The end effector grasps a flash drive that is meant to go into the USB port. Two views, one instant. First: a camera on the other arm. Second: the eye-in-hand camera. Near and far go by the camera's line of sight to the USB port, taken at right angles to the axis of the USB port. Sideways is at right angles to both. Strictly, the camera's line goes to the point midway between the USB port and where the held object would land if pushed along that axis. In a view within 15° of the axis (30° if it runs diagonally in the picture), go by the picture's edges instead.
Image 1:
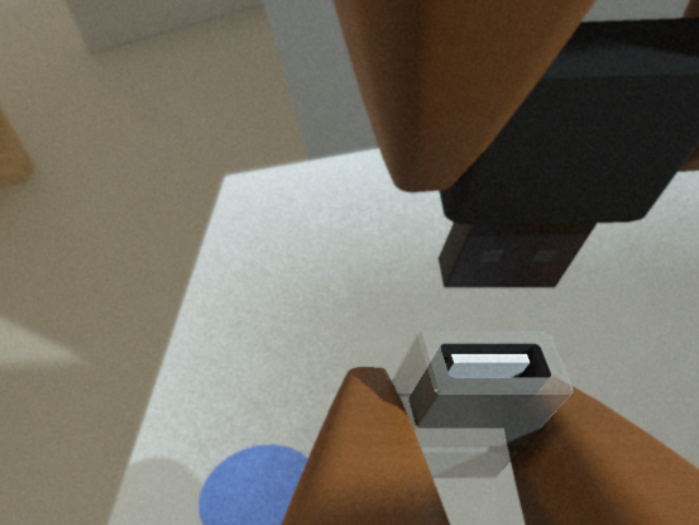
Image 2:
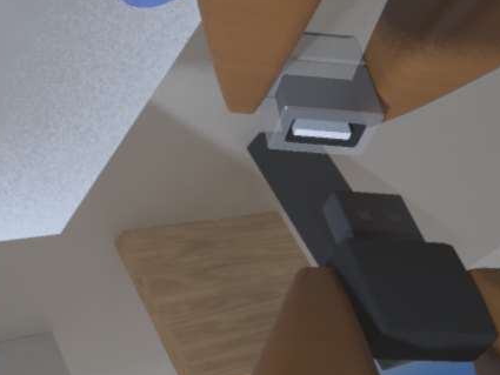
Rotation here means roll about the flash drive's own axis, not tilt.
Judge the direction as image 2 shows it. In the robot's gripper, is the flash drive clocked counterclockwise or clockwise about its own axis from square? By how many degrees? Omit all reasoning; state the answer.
Clockwise, 10°
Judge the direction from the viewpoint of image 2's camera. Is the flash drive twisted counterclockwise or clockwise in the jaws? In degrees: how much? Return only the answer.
Clockwise, 10°
